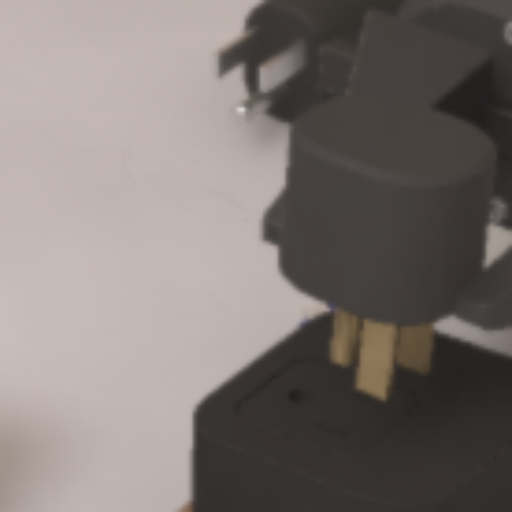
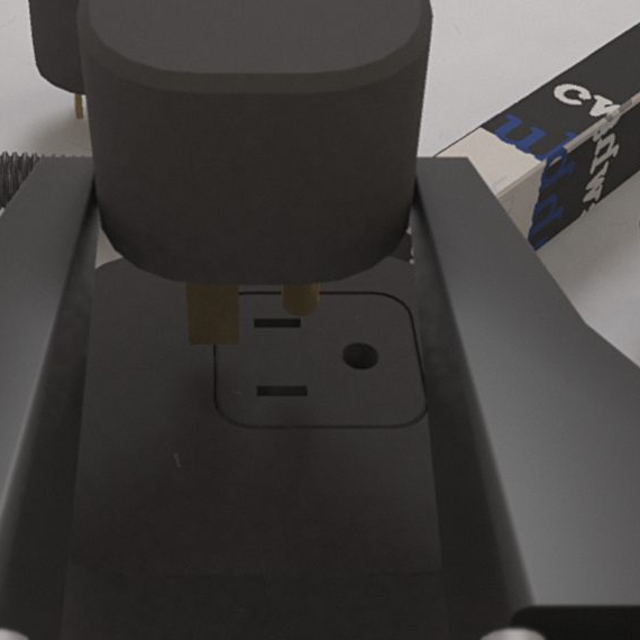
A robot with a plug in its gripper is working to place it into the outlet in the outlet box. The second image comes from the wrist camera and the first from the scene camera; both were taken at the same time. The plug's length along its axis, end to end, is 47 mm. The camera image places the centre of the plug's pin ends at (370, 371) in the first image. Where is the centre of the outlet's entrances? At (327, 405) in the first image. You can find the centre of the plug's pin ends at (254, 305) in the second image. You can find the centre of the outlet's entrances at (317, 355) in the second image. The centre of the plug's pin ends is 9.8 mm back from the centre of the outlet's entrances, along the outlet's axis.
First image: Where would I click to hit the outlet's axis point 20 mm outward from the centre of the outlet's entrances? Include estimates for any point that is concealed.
(329, 309)
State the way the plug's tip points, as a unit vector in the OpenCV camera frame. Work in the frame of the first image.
[-0.11, 0.96, 0.25]
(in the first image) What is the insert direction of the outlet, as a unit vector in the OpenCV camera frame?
[-0.04, 0.96, 0.29]
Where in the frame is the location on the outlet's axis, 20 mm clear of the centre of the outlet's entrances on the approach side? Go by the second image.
(327, 244)
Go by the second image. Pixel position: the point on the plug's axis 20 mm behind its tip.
(254, 190)
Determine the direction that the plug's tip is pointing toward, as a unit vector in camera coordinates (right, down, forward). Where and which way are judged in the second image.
[0.00, 0.74, 0.68]
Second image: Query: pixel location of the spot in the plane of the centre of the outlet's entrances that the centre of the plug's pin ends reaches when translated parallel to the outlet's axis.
(252, 358)
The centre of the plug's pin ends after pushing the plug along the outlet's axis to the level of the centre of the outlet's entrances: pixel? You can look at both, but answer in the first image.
(368, 419)
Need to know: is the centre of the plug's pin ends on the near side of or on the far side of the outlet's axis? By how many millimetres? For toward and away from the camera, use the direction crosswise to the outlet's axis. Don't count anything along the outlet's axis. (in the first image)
Near side, 4.4 mm
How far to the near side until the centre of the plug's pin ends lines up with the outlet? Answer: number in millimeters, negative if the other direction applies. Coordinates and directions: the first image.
-4.4
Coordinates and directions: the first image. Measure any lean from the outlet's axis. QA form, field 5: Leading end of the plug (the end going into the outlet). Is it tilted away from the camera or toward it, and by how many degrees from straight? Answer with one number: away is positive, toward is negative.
-2°
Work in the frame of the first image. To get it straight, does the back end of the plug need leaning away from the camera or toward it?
Toward the camera
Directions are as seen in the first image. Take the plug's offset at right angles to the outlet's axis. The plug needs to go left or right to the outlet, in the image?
Left
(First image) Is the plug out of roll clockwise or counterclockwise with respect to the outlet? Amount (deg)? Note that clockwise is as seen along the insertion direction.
Clockwise, 2°
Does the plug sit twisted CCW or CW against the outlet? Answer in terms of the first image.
It sits twisted 2° CW.
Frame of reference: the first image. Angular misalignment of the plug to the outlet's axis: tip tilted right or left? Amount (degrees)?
Left, 4°
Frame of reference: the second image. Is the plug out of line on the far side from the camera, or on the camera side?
On the camera side, 1.3 mm.
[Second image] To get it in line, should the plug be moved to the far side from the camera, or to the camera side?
To the far side from the camera, 1.3 mm.
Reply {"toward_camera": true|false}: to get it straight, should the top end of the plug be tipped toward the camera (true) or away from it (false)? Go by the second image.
{"toward_camera": false}
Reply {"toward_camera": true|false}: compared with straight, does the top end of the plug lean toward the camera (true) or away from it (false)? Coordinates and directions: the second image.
{"toward_camera": true}
